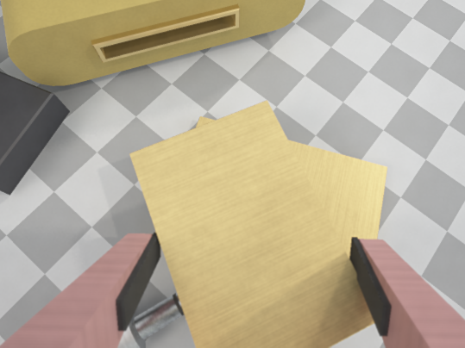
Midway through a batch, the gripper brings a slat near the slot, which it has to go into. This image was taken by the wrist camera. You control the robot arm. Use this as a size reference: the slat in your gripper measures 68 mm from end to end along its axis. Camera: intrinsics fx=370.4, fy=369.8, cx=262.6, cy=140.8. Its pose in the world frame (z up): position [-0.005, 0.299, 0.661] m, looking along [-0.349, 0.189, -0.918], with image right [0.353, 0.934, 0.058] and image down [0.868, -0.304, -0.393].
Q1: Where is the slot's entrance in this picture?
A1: [171, 36]

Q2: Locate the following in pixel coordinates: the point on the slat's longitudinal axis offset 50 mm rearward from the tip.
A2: [270, 289]

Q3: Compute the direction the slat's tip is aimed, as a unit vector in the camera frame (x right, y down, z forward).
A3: [-0.41, -0.85, 0.33]

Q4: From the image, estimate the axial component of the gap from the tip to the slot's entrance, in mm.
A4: 36.3 mm

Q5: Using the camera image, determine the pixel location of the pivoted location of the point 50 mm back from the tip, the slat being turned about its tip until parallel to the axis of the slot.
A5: [258, 294]

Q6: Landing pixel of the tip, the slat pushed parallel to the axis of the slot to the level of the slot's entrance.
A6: [169, 36]

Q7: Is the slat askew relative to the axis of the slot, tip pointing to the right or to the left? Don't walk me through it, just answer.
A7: left

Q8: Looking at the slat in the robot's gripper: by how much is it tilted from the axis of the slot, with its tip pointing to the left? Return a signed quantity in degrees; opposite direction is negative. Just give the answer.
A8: +4

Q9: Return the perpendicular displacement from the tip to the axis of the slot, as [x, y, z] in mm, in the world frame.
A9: [0.0, 0.6, 0.1]

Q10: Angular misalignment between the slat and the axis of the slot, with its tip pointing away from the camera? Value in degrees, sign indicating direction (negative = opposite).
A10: 0

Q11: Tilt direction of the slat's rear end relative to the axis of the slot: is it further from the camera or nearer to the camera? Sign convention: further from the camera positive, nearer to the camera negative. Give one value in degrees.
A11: 0

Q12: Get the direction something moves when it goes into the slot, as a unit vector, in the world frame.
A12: [-1.00, 0.00, 0.00]

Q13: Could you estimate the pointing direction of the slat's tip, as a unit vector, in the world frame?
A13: [-1.00, -0.07, 0.00]

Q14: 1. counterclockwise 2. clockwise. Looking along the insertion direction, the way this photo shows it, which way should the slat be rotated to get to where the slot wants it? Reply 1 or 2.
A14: 2

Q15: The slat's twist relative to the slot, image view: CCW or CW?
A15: CCW
